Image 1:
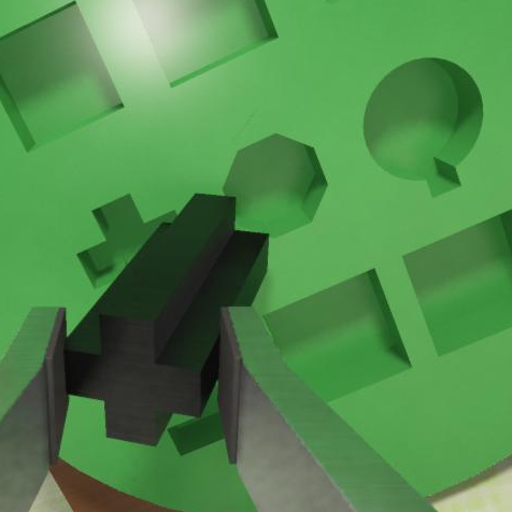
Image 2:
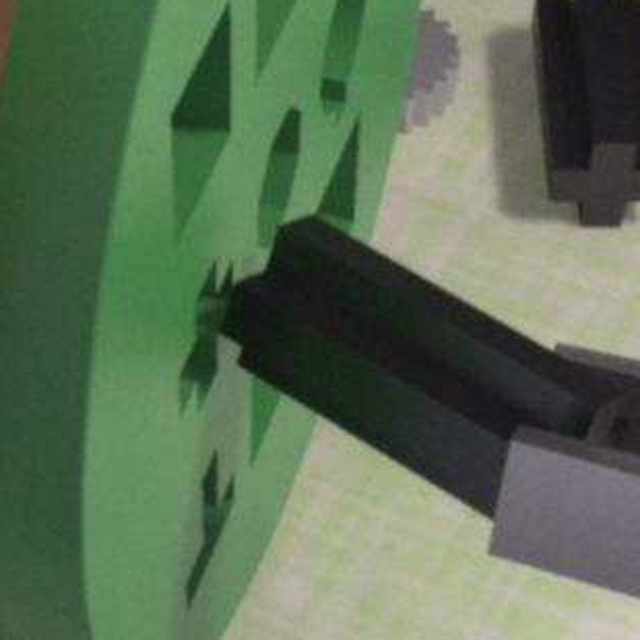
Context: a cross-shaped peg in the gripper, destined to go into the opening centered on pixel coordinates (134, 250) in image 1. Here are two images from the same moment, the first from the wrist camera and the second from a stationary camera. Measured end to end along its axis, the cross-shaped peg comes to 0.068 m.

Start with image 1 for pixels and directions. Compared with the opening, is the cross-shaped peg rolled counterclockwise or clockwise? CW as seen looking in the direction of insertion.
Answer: Clockwise
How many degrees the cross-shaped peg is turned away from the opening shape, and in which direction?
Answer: 25° clockwise
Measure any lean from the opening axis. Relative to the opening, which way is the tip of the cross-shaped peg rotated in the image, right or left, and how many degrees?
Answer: Right, 20 degrees
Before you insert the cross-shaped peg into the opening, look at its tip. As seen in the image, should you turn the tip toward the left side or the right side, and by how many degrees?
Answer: The left side, 20 degrees
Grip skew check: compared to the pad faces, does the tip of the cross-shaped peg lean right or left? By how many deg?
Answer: 19 degrees right
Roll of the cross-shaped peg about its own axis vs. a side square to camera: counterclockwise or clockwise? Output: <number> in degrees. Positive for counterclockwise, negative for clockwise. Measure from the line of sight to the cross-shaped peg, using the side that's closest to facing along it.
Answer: 28
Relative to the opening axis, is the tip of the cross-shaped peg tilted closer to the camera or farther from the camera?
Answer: Closer
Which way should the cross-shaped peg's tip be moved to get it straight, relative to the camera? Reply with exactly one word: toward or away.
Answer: away
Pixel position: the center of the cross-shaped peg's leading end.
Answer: (214, 246)
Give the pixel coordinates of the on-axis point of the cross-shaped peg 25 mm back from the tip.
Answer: (189, 286)
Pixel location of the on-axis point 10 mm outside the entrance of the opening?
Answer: (133, 260)
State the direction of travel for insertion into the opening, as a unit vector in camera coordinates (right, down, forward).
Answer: [-0.03, -0.35, 0.94]
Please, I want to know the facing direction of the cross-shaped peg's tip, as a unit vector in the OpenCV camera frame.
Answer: [0.30, -0.46, 0.84]
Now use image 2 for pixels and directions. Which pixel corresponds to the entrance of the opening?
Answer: (206, 338)
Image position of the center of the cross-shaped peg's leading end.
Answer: (273, 289)
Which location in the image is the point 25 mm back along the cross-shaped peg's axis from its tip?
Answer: (382, 353)
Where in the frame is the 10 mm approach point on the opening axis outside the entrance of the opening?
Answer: (260, 351)
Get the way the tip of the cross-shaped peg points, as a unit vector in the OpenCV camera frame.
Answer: [-0.79, -0.51, 0.35]
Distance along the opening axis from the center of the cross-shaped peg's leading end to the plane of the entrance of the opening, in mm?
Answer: 5.7 mm
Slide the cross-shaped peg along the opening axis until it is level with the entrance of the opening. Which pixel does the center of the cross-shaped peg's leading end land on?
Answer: (243, 282)
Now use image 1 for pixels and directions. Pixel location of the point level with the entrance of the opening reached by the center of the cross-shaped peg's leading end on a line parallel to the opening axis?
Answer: (212, 240)
